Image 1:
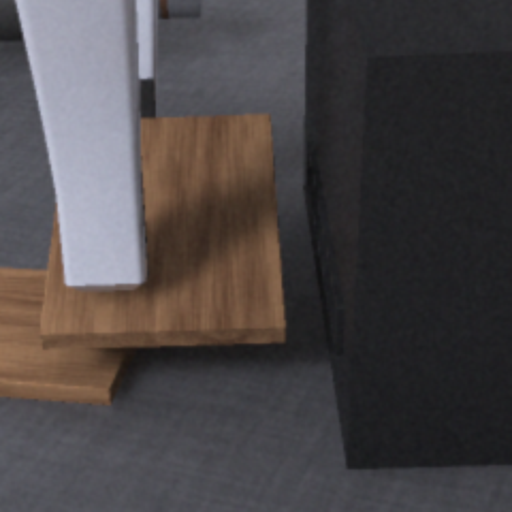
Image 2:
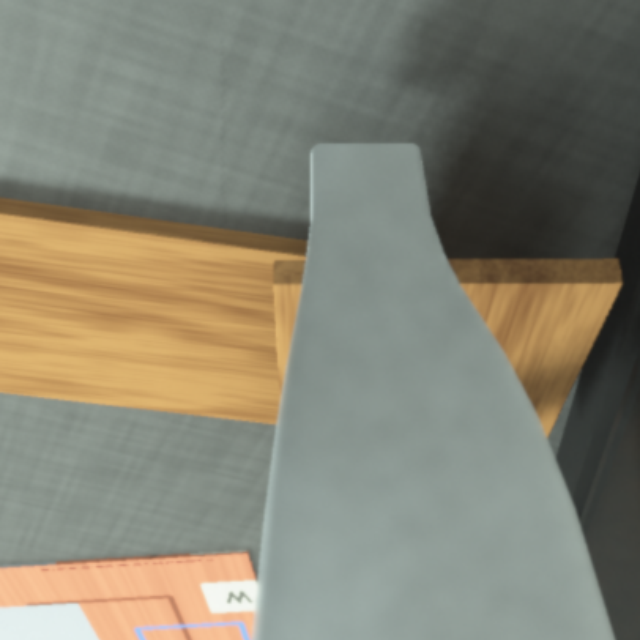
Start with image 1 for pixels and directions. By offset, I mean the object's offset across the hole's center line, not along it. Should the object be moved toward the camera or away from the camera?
toward the camera
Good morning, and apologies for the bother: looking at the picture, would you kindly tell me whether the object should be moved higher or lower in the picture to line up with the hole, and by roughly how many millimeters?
Lower, by 3.5 mm
